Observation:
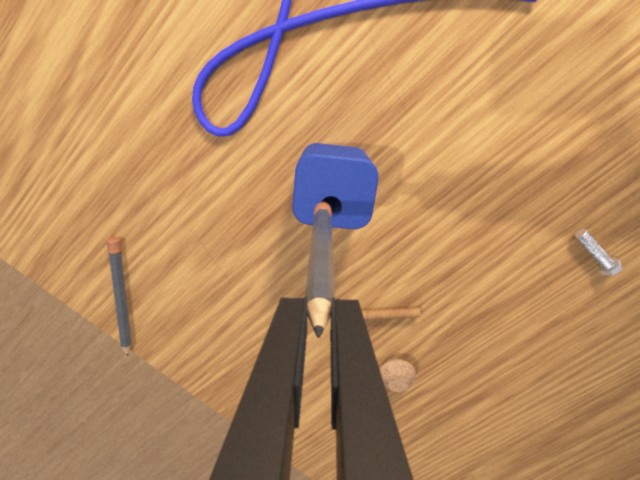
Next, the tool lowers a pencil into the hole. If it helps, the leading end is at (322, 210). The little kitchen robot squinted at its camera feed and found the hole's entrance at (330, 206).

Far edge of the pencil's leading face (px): (322, 216)
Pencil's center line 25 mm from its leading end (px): (322, 225)
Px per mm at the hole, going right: 1.8
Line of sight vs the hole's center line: 17 deg
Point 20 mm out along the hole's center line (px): (331, 218)
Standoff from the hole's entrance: 6.1 mm
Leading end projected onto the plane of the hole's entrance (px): (322, 206)
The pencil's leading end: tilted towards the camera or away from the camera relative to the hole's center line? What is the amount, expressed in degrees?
0 deg
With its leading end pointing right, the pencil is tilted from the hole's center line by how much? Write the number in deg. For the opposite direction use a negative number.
0
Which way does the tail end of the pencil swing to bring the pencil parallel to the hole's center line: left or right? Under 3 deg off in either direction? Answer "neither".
neither
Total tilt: 0 deg
